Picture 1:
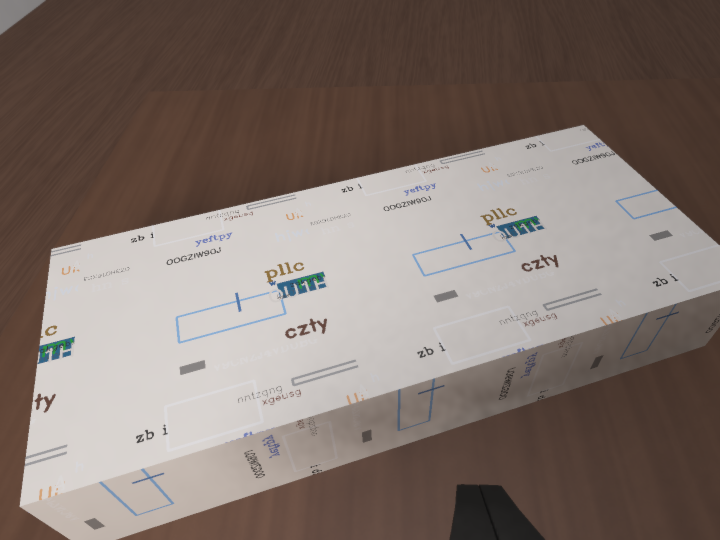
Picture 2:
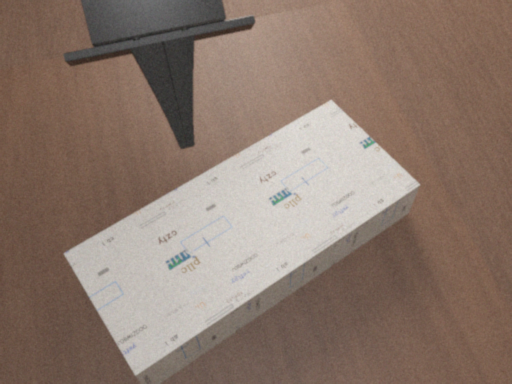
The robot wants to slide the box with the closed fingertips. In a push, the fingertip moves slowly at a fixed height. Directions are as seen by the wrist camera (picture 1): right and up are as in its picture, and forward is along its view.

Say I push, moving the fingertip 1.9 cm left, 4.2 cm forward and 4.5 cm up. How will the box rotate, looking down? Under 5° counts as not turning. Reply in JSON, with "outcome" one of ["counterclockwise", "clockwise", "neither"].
{"outcome": "neither"}

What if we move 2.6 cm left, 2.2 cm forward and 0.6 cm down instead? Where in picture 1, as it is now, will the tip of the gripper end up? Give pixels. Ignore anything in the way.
[372, 478]

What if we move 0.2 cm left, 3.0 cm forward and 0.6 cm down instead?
[448, 469]

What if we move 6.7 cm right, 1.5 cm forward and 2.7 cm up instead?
[707, 371]

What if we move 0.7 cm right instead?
[505, 492]

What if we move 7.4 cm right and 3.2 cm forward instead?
[692, 448]

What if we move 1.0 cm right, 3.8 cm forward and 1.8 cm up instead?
[481, 385]

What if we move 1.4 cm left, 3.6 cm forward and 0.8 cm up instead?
[408, 418]
